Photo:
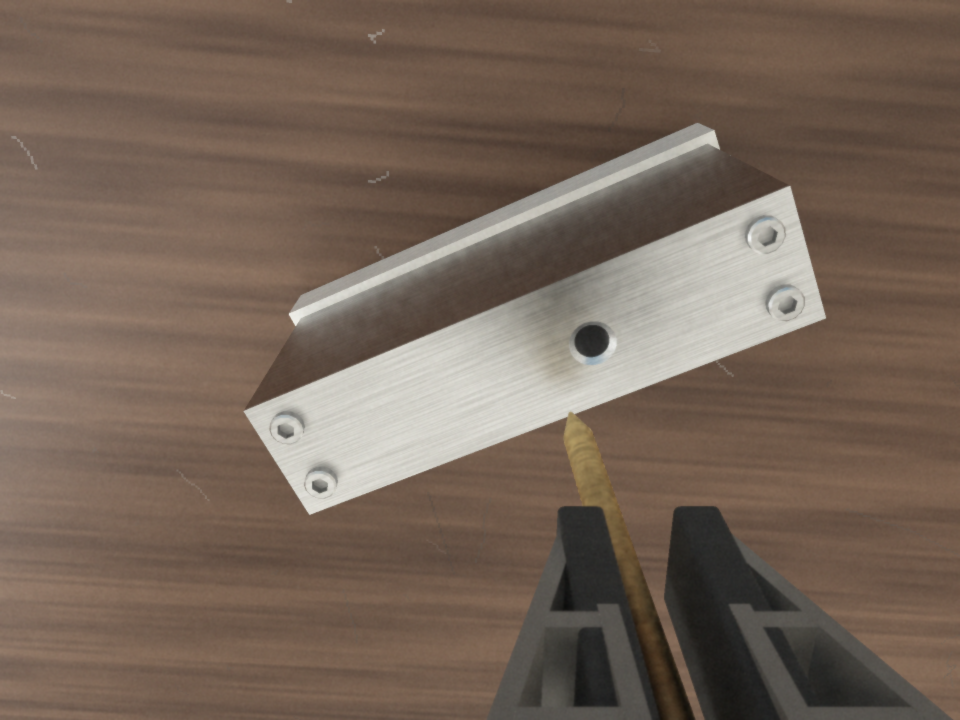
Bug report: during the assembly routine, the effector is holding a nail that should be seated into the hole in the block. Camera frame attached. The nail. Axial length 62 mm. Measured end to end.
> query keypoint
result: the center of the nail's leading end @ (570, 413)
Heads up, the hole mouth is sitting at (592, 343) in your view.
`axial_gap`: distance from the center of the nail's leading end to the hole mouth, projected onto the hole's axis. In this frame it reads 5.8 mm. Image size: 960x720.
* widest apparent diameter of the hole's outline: 36 px
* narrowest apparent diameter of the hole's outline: 32 px
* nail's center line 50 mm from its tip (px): (654, 673)
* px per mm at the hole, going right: 6.2
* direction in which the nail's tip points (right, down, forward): [-0.07, -0.47, 0.88]
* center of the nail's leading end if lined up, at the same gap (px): (597, 357)
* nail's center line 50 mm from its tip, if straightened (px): (625, 647)
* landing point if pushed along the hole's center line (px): (566, 397)
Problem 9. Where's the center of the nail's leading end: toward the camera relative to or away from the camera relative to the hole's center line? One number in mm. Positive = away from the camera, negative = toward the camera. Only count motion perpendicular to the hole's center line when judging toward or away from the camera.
8.1
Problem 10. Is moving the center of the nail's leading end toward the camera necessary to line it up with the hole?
yes
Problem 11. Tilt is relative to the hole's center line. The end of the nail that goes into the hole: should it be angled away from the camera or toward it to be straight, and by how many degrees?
Away from the camera, 5°
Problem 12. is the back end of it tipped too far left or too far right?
right
